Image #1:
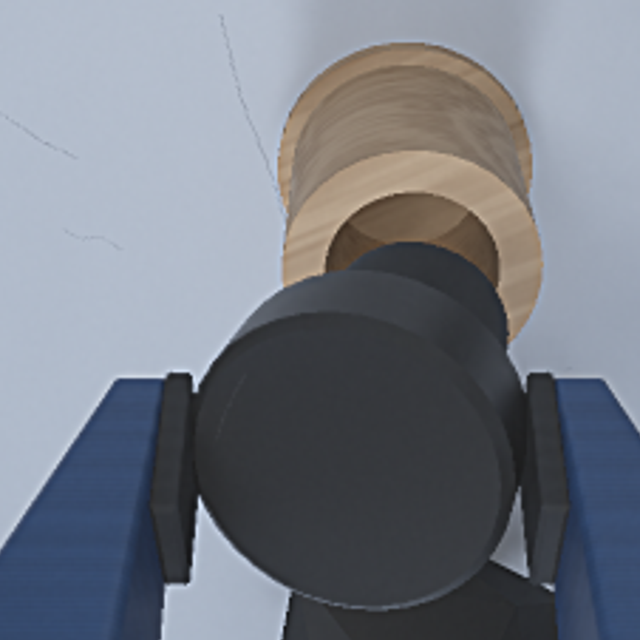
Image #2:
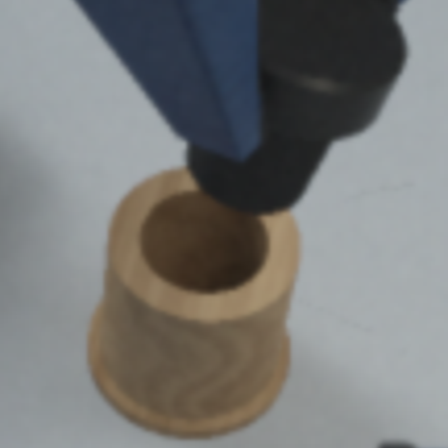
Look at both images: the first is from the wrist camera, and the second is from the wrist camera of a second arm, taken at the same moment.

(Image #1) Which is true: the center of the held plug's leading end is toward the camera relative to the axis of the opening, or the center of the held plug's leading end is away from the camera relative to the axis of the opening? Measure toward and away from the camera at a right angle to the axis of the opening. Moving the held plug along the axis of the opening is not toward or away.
toward

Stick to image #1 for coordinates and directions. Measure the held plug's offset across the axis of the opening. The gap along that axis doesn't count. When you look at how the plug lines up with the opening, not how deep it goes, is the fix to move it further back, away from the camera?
Yes

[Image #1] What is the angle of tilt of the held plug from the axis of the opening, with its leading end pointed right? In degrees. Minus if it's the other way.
14

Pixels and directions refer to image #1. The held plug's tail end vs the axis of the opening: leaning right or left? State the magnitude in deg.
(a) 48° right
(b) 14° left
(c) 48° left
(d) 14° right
b

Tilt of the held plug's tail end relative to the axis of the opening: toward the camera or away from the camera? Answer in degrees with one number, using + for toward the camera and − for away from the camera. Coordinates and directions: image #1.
6
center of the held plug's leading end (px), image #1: [417, 328]
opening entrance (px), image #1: [412, 272]
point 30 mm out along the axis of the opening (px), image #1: [423, 419]
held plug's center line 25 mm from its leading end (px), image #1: [354, 452]
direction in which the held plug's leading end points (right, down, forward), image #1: [0.25, -0.40, 0.88]
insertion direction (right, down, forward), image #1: [0.00, -0.49, 0.87]
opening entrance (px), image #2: [204, 240]
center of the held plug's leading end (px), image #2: [245, 169]
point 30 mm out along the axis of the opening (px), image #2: [223, 113]
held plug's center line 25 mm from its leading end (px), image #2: [304, 37]
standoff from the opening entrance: 21.1 mm
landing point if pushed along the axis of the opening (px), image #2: [230, 256]
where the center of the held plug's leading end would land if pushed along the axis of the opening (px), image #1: [410, 234]

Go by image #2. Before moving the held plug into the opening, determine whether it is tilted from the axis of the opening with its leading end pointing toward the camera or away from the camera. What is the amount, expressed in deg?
toward, 10°

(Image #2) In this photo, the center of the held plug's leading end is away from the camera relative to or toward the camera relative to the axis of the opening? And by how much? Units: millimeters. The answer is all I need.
toward, 2.1 mm

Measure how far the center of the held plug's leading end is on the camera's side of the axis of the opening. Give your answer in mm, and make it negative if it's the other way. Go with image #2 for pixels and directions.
2.1
